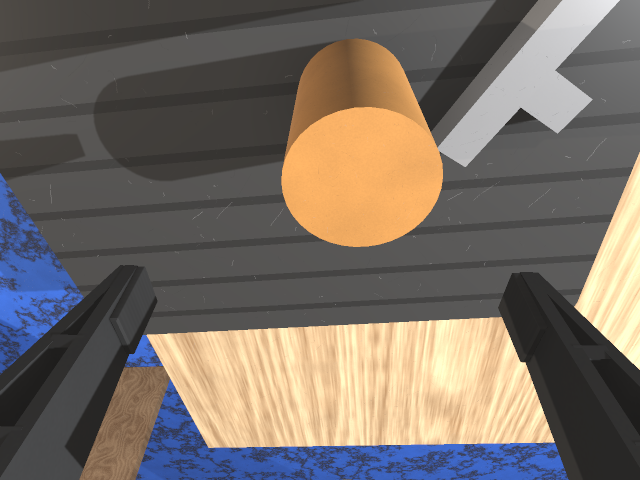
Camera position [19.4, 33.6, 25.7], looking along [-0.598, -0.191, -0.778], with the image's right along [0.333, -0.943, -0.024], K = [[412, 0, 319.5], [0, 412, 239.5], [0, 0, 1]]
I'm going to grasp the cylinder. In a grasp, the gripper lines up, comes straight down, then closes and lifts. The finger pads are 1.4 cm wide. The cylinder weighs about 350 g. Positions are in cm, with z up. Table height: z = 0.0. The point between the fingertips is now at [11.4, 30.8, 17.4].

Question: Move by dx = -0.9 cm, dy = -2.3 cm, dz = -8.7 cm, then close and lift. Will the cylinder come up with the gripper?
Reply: Yes

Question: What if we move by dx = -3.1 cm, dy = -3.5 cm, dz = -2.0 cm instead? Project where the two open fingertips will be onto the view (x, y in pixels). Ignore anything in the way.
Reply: [254, 322] and [516, 327]

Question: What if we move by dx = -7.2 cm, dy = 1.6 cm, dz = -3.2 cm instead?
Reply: [125, 331] and [351, 335]
